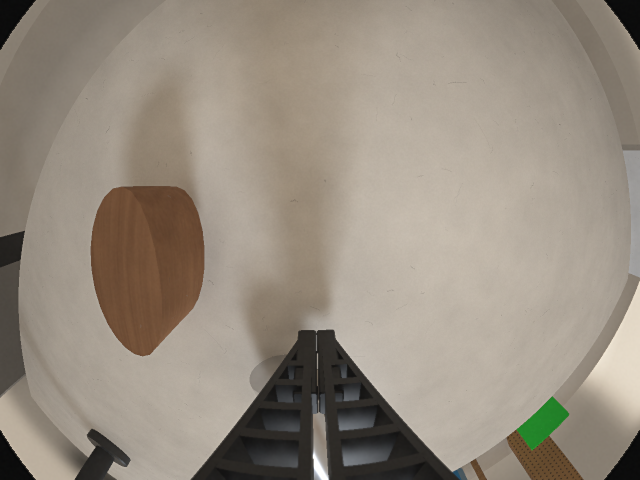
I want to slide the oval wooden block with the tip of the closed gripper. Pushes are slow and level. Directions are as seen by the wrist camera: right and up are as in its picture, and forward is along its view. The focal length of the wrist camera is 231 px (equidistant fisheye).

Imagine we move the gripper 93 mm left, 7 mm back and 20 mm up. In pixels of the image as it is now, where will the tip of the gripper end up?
(139, 291)

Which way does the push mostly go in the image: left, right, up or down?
left

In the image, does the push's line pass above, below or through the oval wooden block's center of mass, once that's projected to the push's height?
Below it

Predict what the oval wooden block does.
It slides, and turns clockwise by about 55° (seen from above).
